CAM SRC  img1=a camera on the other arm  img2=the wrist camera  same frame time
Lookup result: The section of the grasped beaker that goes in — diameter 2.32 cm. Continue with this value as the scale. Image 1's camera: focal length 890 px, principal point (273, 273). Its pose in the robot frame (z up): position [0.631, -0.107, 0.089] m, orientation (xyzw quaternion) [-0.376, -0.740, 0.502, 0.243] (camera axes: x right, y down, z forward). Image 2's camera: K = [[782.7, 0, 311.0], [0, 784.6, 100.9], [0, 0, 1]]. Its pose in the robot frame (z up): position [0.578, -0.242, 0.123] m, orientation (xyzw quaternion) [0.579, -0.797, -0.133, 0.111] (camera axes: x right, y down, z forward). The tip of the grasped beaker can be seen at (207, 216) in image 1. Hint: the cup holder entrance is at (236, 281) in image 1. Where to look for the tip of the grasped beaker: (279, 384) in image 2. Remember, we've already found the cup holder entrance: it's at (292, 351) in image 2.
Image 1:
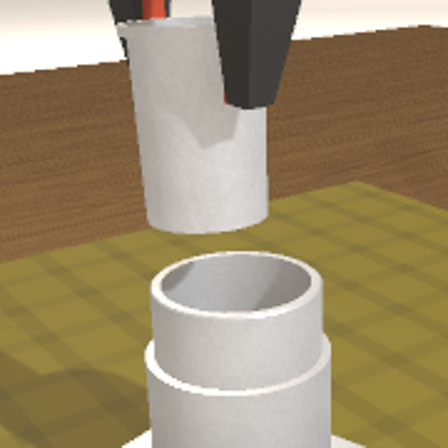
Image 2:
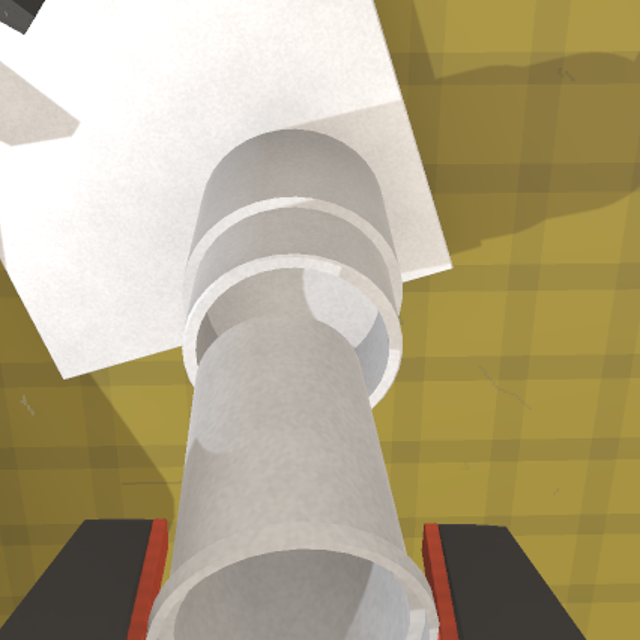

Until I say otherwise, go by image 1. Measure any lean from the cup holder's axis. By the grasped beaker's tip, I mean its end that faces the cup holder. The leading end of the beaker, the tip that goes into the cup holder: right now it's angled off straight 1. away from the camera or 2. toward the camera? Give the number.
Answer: 2
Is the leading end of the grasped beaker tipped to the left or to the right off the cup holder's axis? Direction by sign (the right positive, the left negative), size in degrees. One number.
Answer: +1
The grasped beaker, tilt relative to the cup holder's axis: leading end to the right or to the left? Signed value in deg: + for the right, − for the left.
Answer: +1
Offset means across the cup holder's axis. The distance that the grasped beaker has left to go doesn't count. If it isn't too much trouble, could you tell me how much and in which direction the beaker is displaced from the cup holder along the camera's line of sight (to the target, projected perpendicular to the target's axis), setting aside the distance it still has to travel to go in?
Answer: 5.2 mm toward the camera
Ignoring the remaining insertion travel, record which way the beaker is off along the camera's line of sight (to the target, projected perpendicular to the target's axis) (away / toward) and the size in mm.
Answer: Toward, 5.2 mm
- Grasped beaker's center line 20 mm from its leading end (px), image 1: (201, 113)
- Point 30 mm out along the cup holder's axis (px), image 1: (230, 138)
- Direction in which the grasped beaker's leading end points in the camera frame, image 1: [0.04, 0.94, 0.33]
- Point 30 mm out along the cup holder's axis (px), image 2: (292, 505)
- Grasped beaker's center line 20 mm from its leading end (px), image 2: (286, 504)
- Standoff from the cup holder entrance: 0.0161 m
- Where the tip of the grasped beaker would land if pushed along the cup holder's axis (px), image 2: (281, 314)
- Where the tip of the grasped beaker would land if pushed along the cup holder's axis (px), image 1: (211, 292)
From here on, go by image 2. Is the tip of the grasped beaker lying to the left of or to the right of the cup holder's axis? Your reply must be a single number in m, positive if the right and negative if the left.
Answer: -0.0019
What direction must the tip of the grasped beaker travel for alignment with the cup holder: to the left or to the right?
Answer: Right
